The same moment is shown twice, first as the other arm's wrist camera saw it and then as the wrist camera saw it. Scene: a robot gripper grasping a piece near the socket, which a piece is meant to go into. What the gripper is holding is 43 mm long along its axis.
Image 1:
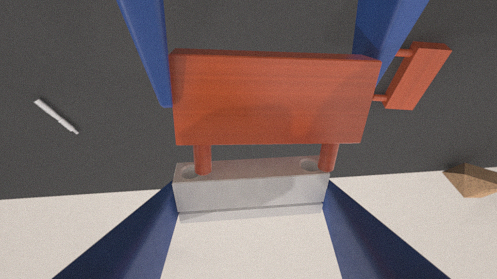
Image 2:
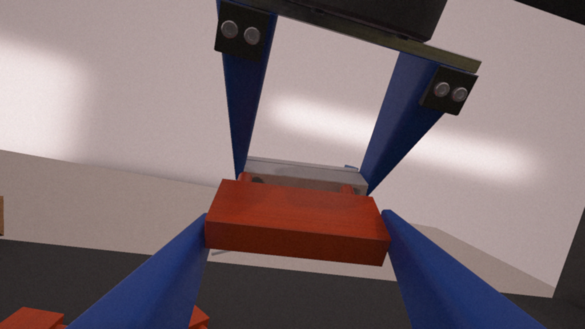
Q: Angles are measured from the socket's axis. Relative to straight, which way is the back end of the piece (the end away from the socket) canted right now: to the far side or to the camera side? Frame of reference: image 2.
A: Far side

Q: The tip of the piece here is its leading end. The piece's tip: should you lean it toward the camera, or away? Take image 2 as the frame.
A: away

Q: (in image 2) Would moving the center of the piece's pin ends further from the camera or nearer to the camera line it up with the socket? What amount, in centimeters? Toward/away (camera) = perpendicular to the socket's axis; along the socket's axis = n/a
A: further, 0.5 cm

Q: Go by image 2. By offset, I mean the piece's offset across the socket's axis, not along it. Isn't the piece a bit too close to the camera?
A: Yes

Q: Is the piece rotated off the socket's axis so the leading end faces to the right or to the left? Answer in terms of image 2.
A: right

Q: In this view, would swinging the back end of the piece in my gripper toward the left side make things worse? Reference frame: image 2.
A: Yes

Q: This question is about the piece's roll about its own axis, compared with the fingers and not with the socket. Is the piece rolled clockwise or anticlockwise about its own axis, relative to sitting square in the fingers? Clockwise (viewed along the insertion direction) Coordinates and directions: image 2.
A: clockwise
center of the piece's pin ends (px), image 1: [266, 170]
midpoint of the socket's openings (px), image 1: [251, 167]
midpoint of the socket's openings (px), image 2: [305, 190]
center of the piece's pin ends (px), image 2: [296, 183]
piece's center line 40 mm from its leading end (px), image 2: [297, 239]
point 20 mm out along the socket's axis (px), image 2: [310, 210]
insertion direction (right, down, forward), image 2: [-0.07, -0.35, 0.93]
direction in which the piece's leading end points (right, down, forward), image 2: [-0.01, -0.44, 0.90]
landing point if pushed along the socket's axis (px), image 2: [296, 181]
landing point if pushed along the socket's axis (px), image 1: [265, 173]
